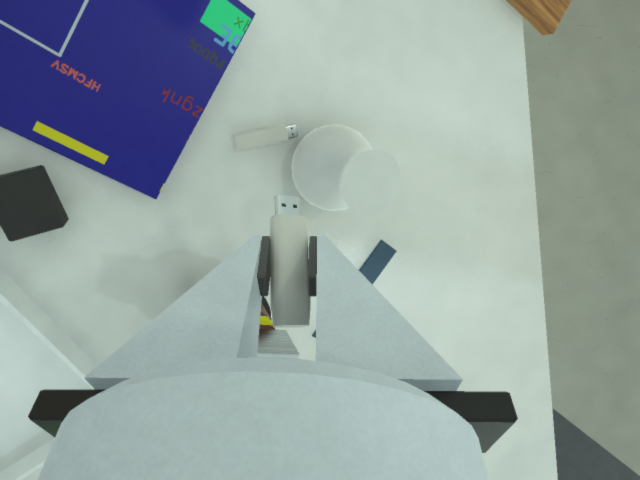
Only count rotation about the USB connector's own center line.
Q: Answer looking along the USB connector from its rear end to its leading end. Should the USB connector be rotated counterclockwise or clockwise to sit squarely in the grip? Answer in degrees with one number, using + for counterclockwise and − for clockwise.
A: 23
